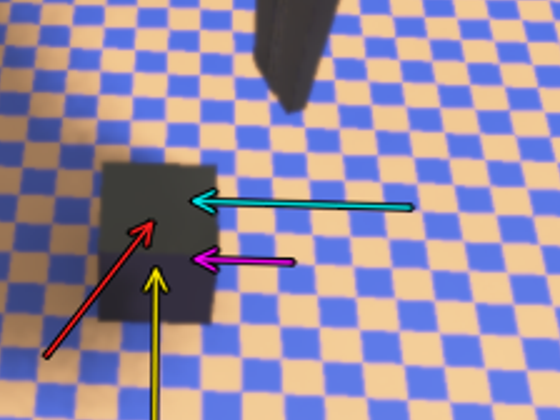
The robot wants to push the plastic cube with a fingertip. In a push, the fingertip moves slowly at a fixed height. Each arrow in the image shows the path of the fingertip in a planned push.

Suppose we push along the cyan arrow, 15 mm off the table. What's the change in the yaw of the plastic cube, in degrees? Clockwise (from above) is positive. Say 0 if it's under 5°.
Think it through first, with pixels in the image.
The push goes from (410, 207) to (193, 201).
In the image, it goes mostly left.
The center of mass is at (156, 243). Projected to the push's height, it's at (157, 237).
The push's line passes above the center of mass.
Pushing left, above the center of mass, turns it counterclockwise.
Answer: -17
